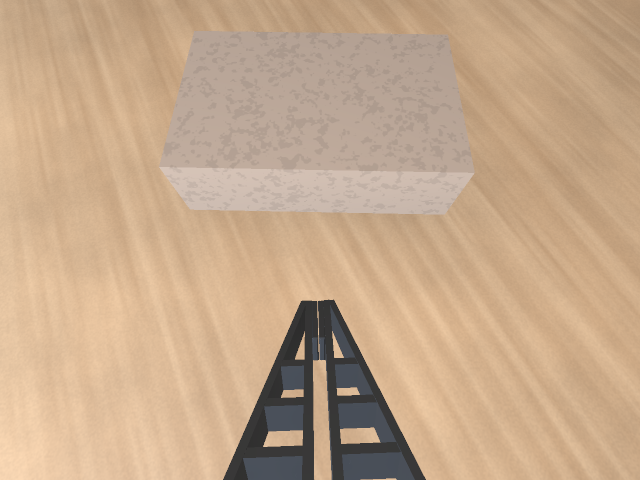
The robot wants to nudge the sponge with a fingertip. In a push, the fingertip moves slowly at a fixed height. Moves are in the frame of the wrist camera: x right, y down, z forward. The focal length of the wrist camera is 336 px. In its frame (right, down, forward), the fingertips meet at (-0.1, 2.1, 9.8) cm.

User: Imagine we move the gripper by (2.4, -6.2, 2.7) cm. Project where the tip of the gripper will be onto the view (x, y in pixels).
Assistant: (384, 129)

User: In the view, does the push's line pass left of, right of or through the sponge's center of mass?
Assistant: Right of it

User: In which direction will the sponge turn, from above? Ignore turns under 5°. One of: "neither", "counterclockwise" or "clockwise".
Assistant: counterclockwise

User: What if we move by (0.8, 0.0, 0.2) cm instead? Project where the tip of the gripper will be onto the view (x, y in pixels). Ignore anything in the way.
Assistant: (343, 309)
